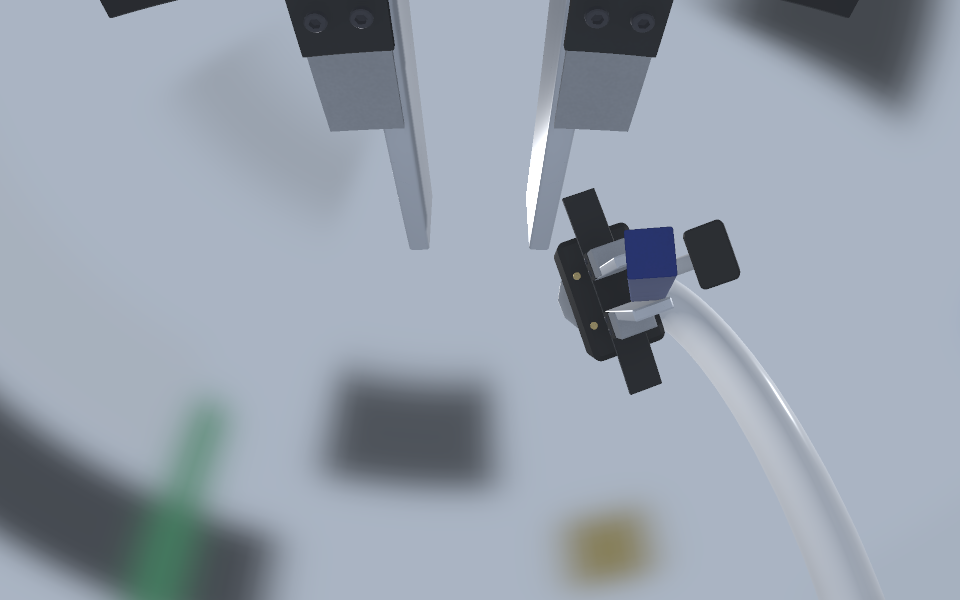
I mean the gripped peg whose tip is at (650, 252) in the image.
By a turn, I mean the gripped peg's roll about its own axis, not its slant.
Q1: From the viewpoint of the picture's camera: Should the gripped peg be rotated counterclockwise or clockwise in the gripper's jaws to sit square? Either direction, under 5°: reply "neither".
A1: counterclockwise

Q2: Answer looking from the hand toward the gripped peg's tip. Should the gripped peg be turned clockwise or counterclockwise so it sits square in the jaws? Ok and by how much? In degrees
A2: clockwise, 15.5°

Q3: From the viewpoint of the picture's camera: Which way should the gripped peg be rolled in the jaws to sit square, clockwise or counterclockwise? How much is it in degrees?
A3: counterclockwise, 15.5°

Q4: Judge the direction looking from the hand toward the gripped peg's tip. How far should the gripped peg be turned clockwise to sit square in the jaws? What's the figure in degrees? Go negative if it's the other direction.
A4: 15.5
